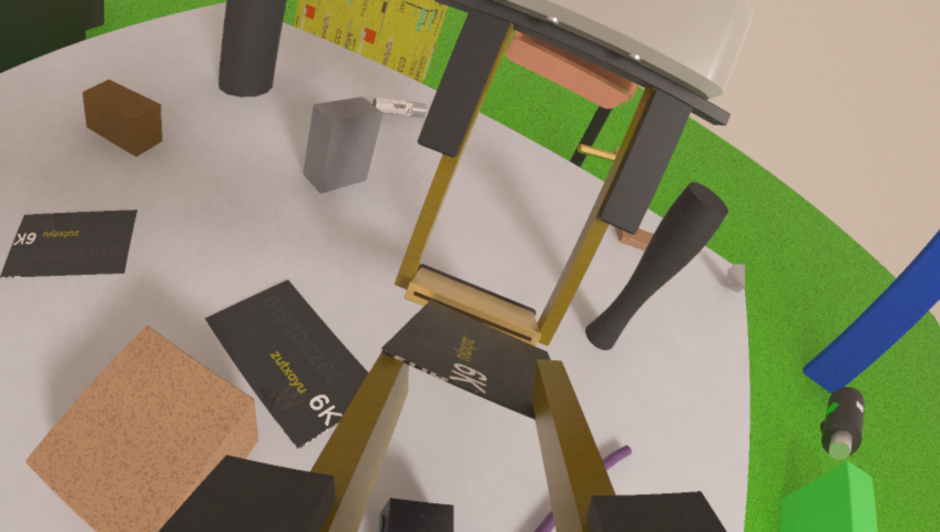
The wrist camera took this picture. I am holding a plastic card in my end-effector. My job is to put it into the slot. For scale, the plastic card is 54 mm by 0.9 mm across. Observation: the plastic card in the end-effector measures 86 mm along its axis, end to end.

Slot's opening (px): [473, 316]
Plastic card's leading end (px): [488, 326]
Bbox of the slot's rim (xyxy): [413, 291, 531, 341]
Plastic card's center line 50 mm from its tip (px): [485, 357]
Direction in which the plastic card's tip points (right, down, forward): [0.06, -0.08, 0.99]
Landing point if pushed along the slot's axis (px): [488, 323]

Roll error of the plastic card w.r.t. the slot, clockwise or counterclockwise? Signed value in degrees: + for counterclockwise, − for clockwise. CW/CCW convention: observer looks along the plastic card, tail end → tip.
-1

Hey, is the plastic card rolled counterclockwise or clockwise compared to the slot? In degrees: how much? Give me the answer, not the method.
Clockwise, 1 degree

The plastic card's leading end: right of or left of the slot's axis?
Right

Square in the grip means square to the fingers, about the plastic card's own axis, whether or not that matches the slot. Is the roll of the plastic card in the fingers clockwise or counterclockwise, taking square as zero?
Clockwise

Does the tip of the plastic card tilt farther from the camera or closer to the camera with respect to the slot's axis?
Farther

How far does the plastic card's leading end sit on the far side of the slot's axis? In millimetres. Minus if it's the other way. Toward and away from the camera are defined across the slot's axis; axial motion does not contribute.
3
